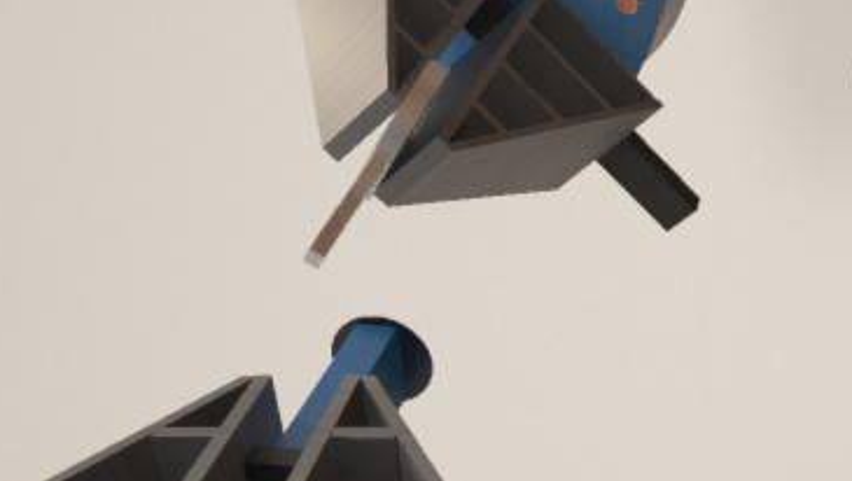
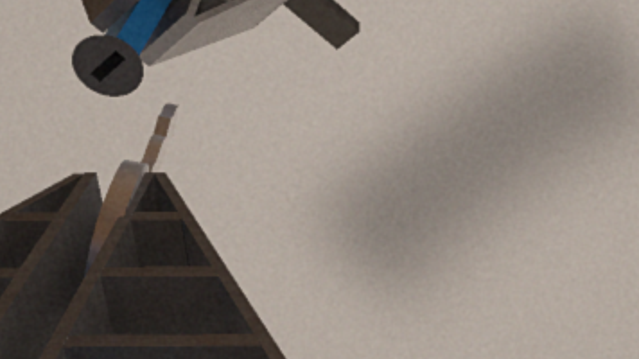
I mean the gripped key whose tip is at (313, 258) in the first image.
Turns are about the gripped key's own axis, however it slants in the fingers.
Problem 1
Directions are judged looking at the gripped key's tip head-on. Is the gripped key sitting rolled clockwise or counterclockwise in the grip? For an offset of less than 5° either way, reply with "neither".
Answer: Counterclockwise

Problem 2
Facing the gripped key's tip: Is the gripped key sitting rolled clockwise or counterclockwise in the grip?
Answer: Counterclockwise

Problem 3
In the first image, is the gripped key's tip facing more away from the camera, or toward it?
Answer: Toward

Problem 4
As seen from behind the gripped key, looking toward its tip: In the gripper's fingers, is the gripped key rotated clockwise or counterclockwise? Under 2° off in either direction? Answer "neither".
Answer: Clockwise

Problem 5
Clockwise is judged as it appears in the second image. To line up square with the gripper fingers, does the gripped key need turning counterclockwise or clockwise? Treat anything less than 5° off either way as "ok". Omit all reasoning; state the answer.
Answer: Counterclockwise
